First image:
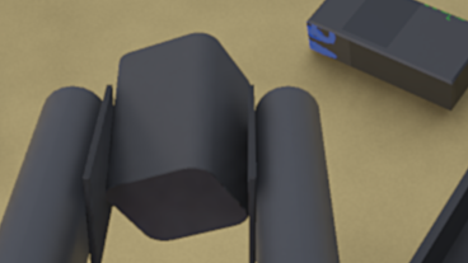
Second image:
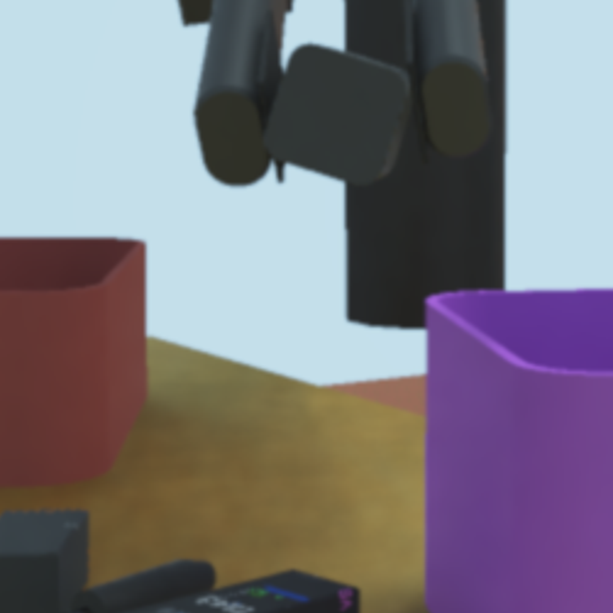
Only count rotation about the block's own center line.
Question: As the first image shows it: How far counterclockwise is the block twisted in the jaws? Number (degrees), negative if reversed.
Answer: 25.5
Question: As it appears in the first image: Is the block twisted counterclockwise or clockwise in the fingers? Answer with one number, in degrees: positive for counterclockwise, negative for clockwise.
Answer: 25.5
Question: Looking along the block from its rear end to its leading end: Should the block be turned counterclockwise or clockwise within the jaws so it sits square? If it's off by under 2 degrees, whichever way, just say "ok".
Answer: clockwise
